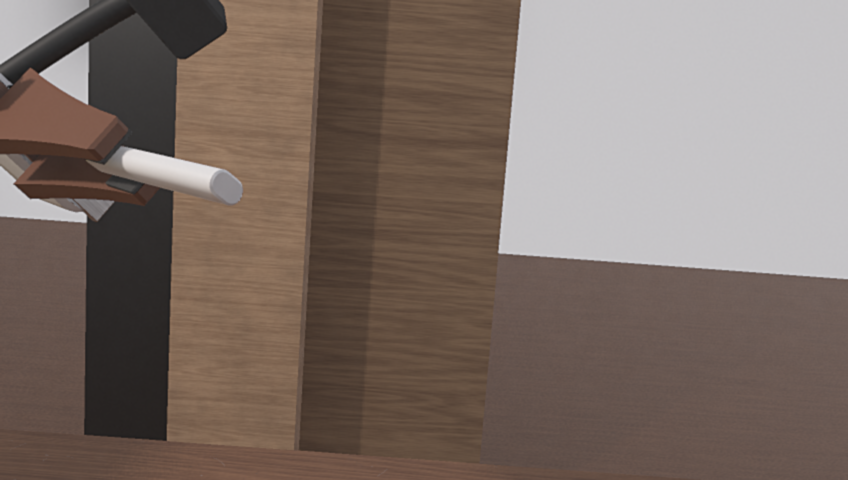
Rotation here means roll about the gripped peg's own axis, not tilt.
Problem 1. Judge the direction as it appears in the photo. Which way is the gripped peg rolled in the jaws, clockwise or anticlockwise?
anticlockwise
